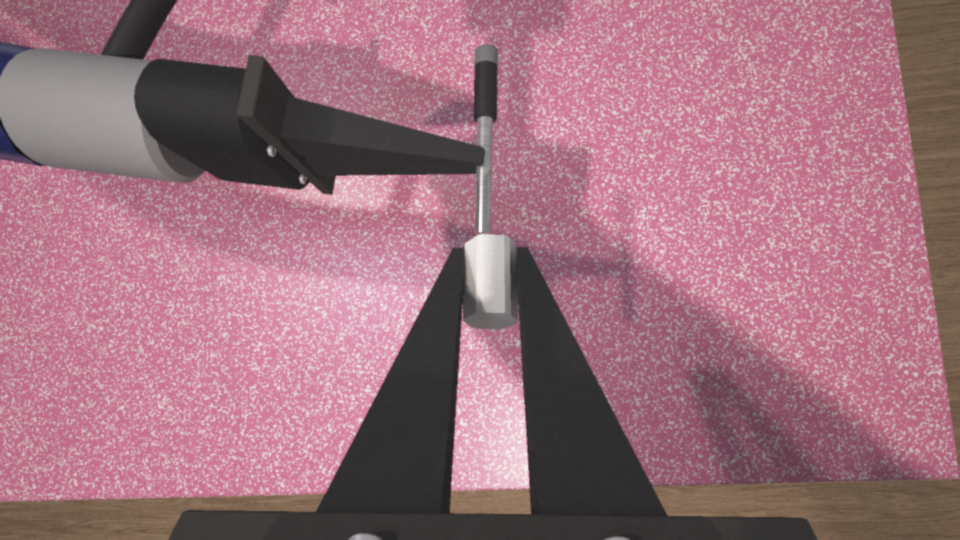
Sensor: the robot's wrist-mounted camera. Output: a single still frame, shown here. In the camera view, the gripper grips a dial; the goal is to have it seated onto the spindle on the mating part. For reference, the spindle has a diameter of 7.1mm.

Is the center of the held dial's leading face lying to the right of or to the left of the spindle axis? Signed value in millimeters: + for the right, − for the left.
2.8
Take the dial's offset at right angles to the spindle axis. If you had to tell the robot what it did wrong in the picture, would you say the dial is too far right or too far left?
I'd say it's too far right.
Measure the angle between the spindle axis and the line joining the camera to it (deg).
77 deg
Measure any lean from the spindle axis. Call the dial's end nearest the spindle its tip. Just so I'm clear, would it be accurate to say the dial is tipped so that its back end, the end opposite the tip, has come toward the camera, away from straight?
Yes
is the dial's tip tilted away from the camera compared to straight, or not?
yes
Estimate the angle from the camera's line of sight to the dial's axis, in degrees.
62 deg
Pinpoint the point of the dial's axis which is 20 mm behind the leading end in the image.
(490,309)
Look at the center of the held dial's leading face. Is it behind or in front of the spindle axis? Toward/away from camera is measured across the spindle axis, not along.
in front
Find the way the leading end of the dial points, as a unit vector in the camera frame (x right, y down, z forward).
[0.01, -0.91, 0.42]
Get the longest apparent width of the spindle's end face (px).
16 px
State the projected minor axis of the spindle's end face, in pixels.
4 px
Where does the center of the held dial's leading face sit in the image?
(490,245)
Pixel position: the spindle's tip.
(482,233)
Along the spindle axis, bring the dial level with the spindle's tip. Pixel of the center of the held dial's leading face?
(491,188)
